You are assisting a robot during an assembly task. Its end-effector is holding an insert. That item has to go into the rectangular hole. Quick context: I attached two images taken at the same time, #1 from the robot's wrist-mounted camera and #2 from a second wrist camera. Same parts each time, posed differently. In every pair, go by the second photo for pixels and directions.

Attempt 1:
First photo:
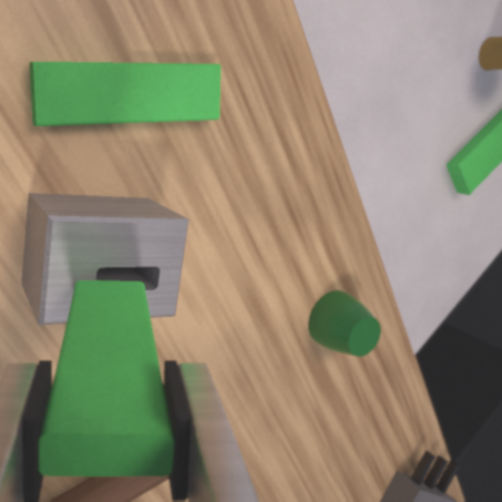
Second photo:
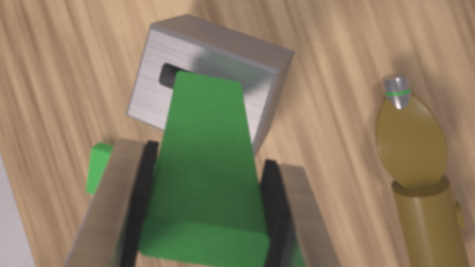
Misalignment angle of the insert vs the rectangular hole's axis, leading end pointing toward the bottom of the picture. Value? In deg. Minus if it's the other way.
-6

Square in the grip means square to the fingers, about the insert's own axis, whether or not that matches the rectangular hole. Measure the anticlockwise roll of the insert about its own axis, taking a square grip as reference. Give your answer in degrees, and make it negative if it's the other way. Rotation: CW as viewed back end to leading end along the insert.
-1
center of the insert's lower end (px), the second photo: (207, 87)

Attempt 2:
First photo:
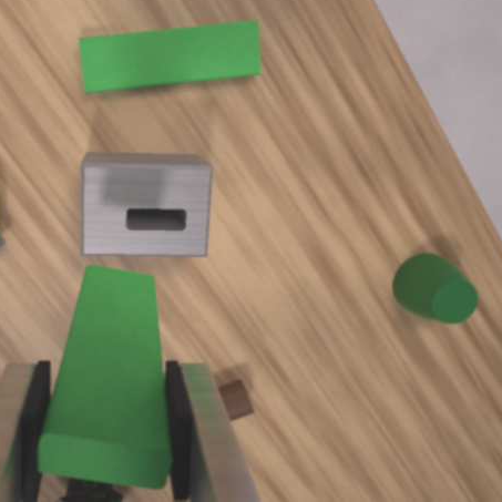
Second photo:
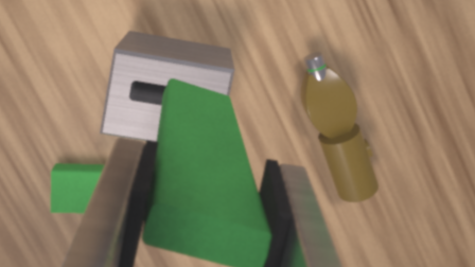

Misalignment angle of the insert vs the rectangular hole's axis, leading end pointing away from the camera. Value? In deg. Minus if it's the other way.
2

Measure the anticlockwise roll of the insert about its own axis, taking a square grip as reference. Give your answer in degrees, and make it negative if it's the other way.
-9
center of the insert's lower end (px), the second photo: (197, 97)

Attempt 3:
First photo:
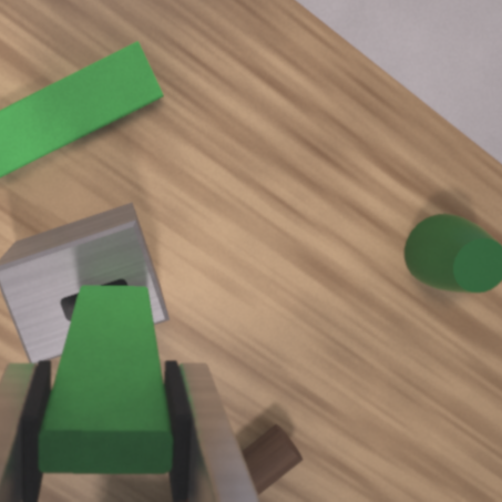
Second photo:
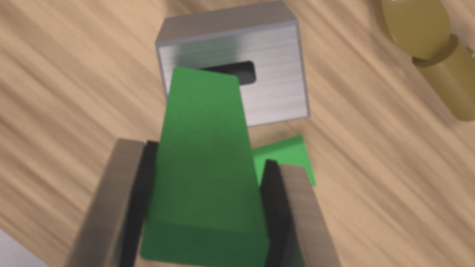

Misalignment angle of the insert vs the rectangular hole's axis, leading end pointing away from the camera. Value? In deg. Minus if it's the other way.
-1

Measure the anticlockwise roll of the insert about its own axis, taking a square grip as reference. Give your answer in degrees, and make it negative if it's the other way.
0
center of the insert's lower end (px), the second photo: (204, 82)

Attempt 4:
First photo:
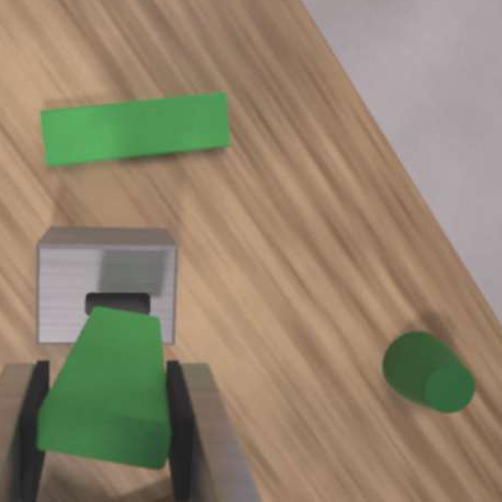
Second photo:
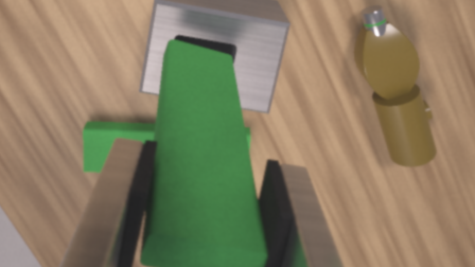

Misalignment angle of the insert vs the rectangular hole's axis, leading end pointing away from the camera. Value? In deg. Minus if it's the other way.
-7

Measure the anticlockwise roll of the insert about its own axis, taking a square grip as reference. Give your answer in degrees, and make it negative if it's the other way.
-8
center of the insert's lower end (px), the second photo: (198, 57)

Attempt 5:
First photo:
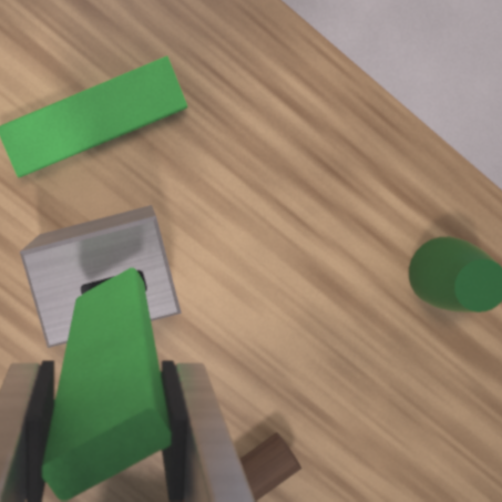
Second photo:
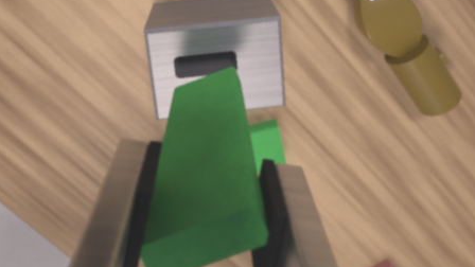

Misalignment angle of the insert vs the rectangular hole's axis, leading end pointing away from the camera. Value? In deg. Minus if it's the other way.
5

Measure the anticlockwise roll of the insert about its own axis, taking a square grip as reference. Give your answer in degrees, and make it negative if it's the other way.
31
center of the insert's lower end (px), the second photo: (207, 87)

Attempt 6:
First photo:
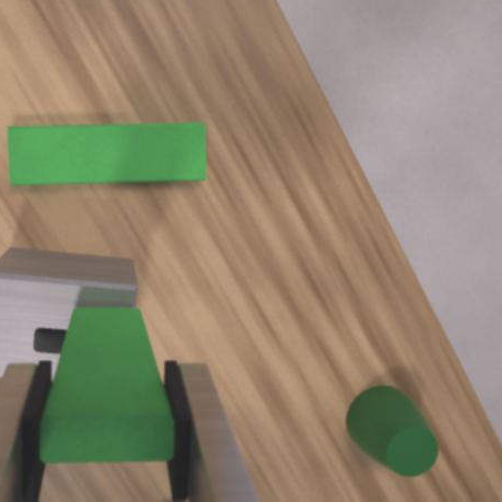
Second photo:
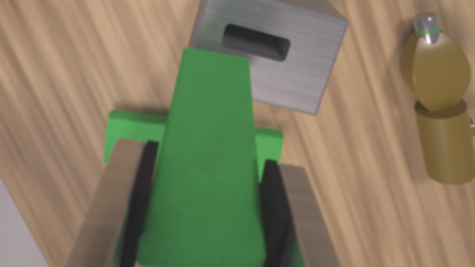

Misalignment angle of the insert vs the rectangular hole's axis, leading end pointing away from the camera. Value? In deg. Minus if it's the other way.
-6

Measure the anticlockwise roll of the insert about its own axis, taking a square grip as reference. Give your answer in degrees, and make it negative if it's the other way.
0
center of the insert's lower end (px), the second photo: (214, 63)
